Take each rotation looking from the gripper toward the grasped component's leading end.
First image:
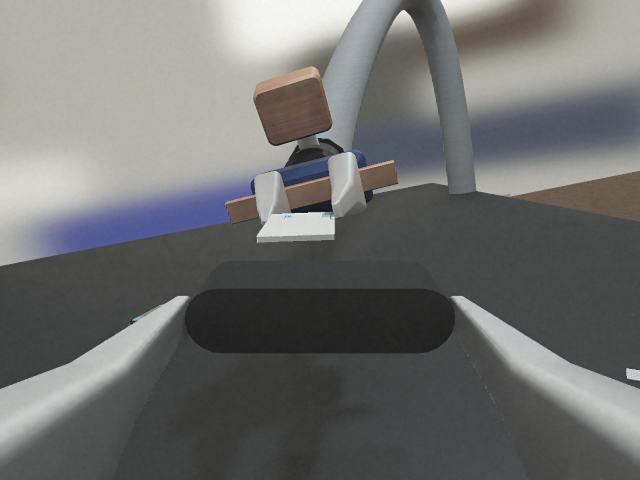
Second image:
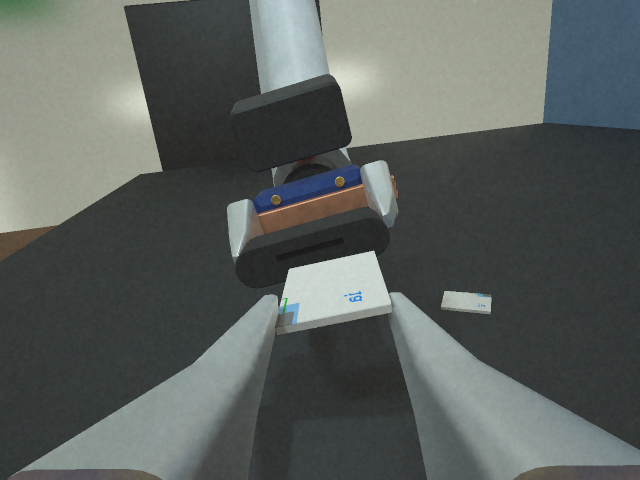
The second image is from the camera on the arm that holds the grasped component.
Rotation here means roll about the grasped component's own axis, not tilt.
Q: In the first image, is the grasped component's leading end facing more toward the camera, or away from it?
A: Toward

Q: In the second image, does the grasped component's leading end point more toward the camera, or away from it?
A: Away

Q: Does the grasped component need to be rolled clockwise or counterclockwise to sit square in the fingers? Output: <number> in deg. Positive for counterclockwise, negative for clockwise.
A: -12
